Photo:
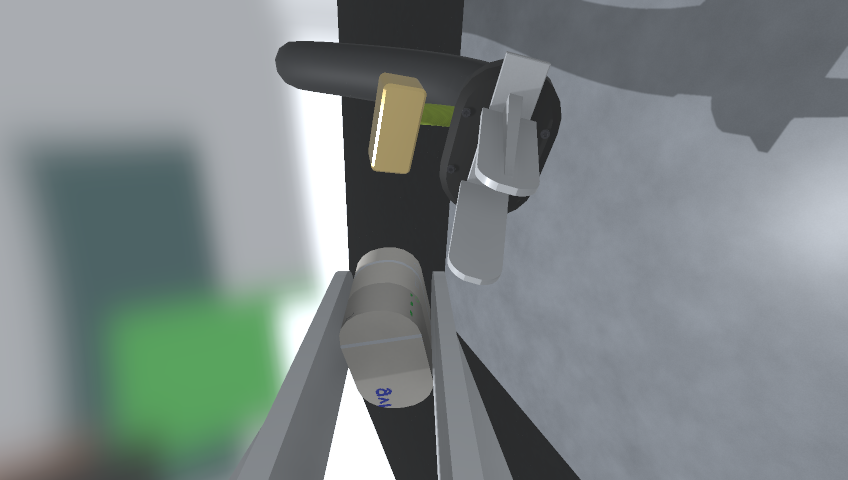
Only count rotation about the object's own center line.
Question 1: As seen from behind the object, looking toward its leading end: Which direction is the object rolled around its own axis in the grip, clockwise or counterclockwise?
Counterclockwise
